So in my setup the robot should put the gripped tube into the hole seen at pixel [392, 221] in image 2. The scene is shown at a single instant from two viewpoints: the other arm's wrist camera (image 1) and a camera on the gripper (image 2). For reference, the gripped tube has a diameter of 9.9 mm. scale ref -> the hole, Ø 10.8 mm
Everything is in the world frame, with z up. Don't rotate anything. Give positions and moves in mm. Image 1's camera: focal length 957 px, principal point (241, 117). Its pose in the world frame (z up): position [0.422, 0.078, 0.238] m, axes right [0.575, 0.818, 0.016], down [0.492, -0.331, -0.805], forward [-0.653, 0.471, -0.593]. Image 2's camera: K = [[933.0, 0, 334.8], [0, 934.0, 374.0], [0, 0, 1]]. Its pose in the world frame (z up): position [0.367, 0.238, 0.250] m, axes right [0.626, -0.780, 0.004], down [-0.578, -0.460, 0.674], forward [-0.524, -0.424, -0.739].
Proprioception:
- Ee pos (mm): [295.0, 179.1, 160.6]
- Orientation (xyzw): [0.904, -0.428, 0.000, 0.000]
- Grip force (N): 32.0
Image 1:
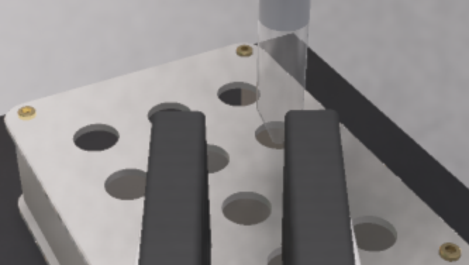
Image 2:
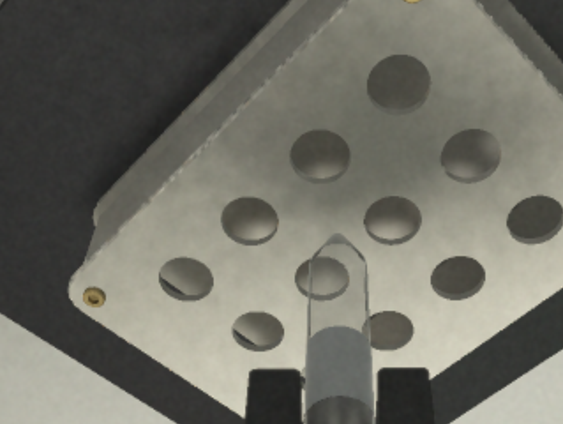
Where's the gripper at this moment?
[295.0, 179.1, 160.6]
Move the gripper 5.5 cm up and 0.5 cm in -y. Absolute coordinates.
[295.0, 174.1, 215.6]
